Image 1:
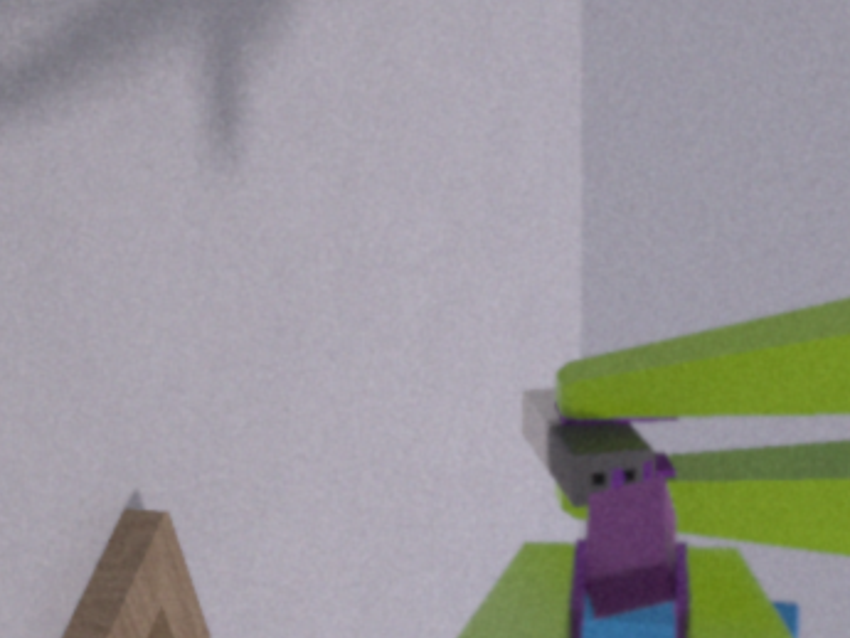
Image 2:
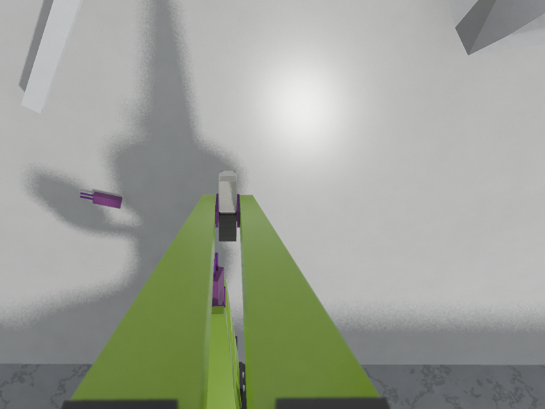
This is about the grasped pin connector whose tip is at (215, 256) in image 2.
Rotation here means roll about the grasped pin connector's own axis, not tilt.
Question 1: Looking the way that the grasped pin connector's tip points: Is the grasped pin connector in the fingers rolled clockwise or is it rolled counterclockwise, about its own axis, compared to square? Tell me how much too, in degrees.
counterclockwise, 17 deg
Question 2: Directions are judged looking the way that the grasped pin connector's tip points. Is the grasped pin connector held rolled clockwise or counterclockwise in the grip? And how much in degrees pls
counterclockwise, 17 deg
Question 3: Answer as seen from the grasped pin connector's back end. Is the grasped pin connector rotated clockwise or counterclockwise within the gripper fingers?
counterclockwise
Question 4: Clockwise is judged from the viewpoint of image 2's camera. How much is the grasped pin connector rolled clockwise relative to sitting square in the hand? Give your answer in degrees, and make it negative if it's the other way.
+17
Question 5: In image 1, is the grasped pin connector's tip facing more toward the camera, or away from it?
away
